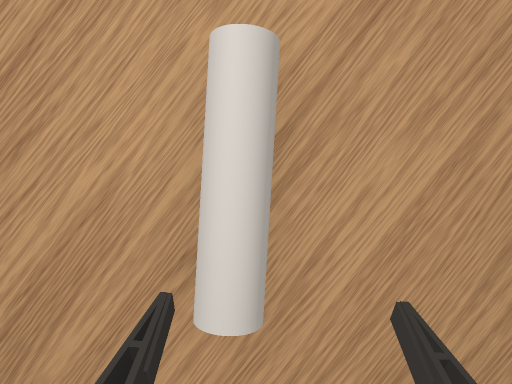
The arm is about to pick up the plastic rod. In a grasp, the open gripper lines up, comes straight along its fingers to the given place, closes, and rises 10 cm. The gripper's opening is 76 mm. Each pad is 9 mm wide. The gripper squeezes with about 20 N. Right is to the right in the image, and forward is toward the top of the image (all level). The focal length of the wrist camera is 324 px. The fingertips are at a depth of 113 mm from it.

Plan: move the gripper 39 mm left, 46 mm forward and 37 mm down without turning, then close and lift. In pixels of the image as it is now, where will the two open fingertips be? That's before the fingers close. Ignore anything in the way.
[110, 173] and [275, 179]

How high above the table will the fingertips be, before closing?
32 mm

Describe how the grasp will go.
It slips out as the fingers close.

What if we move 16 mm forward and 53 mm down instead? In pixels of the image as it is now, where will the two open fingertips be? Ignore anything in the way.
[200, 233] and [349, 238]

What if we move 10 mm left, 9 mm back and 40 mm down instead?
[175, 290] and [336, 296]

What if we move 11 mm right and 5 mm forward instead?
[204, 288] and [423, 296]

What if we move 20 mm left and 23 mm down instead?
[140, 282] and [322, 289]

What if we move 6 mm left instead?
[155, 301] and [374, 309]
